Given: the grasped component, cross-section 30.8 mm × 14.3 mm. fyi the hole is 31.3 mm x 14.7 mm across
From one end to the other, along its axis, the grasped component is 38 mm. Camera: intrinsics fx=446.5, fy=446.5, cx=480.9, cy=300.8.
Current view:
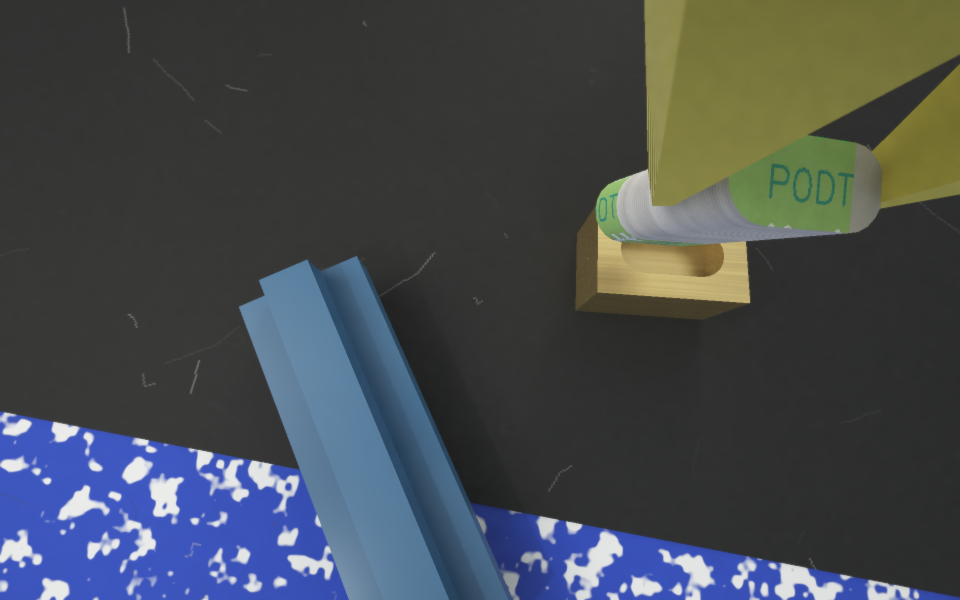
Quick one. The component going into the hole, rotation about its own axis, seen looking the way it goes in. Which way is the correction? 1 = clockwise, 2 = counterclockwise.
1
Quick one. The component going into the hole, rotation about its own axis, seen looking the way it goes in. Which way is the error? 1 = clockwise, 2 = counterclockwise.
2
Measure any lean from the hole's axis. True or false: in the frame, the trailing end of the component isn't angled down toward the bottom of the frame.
False
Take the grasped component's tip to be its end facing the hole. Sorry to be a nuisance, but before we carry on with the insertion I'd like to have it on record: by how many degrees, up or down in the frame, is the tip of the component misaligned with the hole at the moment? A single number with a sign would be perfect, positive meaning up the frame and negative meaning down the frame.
+16°
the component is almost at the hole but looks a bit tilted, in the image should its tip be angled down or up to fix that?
its tip should be angled down.
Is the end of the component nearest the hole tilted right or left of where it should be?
left
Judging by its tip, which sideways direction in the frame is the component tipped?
Left
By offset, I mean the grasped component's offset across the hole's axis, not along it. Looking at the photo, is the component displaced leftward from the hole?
Yes
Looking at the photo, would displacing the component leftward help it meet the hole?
No
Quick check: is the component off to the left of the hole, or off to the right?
It's off to the left.
